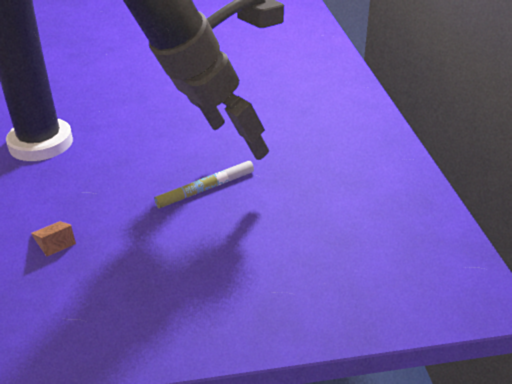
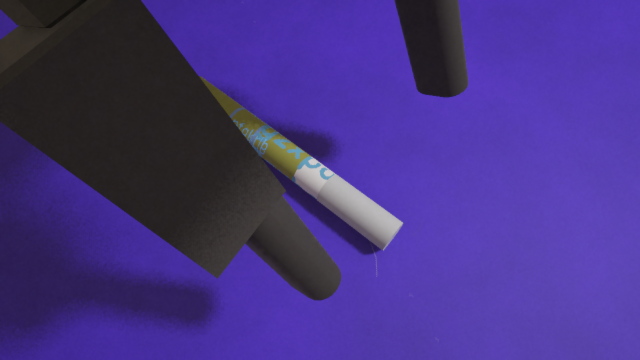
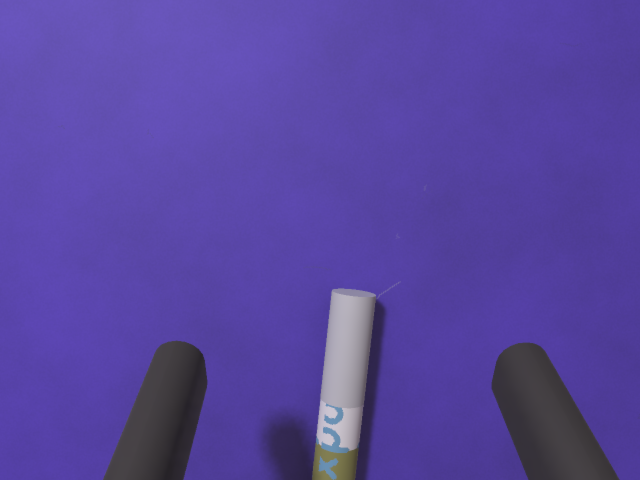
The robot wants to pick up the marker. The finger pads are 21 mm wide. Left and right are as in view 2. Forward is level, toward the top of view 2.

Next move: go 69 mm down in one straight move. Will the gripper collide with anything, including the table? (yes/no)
yes
